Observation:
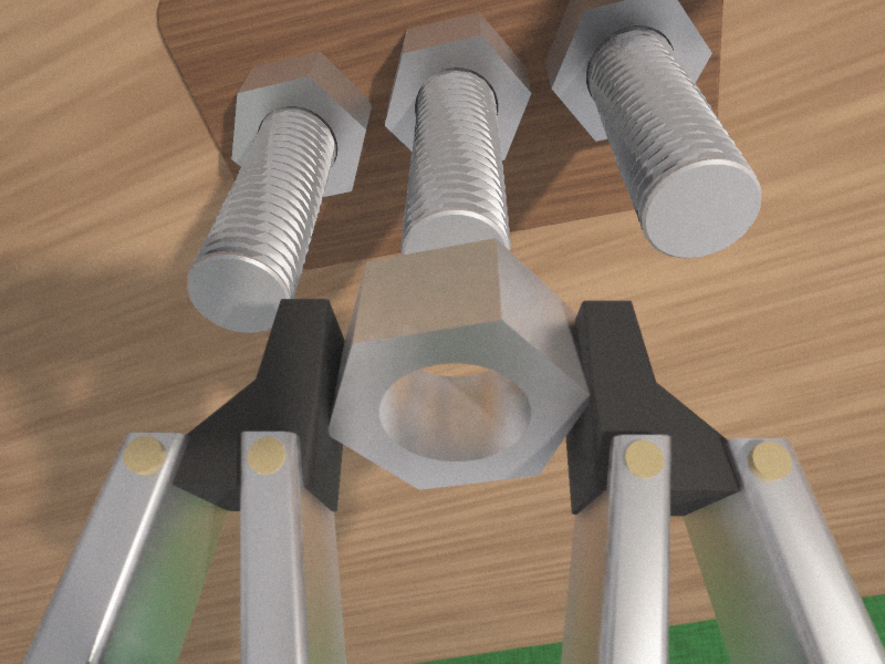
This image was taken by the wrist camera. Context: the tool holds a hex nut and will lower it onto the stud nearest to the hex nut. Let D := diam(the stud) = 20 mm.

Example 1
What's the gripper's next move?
It's lined up and straight, so push it straight on.
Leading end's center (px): [455, 331]
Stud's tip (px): [455, 258]
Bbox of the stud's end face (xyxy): [405, 214, 506, 297]
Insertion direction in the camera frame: [0.02, -0.68, 0.74]
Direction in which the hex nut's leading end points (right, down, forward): [0.02, -0.68, 0.74]
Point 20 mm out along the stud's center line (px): [455, 335]
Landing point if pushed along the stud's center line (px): [455, 257]
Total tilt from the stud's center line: 0°
